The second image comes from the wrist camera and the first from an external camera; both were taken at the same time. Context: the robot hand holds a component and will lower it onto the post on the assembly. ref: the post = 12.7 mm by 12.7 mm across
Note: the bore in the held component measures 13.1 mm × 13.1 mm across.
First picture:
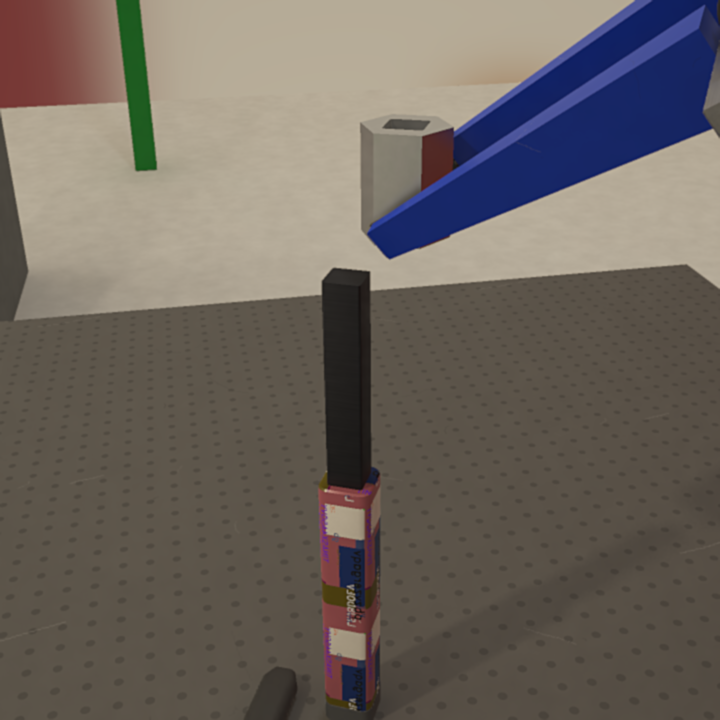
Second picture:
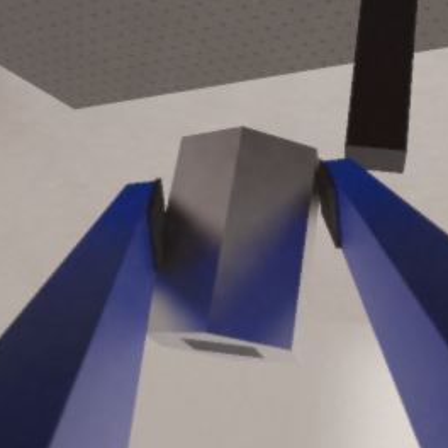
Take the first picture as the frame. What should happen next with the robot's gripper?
Shift the component 18.8 mm left and 18.7 mm toward the camera. Then guide it straight on.
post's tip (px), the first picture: (346,276)
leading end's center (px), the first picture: (405,234)
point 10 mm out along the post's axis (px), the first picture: (345,246)
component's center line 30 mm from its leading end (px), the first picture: (406,142)
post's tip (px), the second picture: (374,160)
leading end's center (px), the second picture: (254,157)
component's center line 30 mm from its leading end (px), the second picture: (228,314)
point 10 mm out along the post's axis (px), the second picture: (370,205)
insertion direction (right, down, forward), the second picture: [0.13, -0.89, 0.44]
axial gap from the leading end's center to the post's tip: 7.1 mm
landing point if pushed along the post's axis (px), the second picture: (259,123)
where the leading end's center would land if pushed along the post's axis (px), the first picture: (404,254)
